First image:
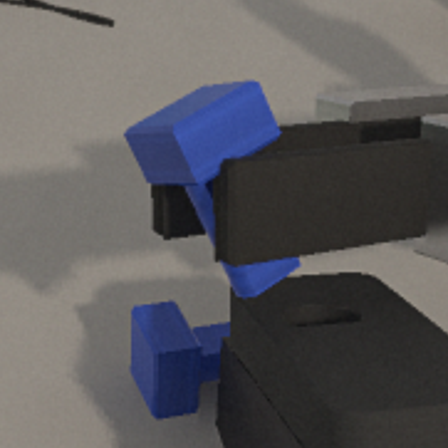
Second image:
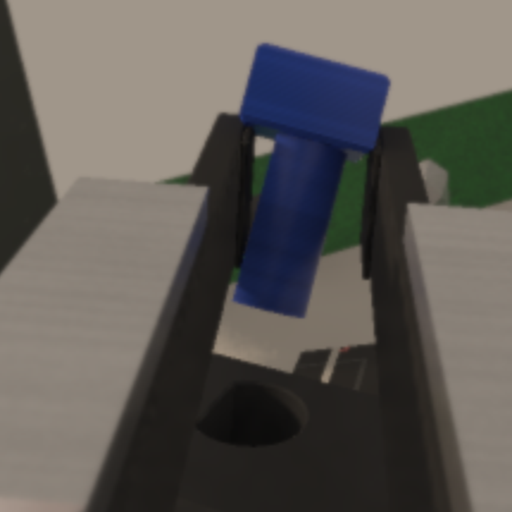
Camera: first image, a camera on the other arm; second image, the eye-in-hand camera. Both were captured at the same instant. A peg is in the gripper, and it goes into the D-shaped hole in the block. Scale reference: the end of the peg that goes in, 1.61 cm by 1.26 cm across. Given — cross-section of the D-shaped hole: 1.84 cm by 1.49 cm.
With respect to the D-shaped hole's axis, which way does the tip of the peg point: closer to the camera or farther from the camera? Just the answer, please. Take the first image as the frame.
farther
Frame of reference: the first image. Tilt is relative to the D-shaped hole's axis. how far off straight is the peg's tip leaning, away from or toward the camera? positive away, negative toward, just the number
+4°
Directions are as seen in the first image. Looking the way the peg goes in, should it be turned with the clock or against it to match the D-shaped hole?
With it
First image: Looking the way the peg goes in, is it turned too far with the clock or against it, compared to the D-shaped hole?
Against it
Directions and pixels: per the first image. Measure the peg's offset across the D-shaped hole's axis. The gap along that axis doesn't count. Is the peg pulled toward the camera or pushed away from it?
pulled
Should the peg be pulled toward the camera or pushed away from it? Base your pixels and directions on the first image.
pushed
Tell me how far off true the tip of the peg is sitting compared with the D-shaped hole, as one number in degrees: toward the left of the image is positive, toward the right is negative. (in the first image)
-23°
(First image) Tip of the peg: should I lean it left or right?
Left.
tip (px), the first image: [268, 279]
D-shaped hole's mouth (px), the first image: [320, 316]
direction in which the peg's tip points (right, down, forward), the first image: [0.38, 0.83, 0.42]
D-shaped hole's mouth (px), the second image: [248, 411]
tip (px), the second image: [259, 305]
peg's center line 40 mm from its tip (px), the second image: [319, 80]
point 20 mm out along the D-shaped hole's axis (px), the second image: [256, 296]
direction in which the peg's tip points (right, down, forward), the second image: [-0.26, 0.96, -0.08]
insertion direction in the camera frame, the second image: [-0.07, 0.95, 0.29]
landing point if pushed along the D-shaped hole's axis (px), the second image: [255, 364]
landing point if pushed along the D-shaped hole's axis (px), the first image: [268, 327]
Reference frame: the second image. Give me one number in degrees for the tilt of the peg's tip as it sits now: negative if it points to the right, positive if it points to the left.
+11°
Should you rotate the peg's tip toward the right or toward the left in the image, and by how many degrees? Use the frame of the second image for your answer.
Toward the right, 11°
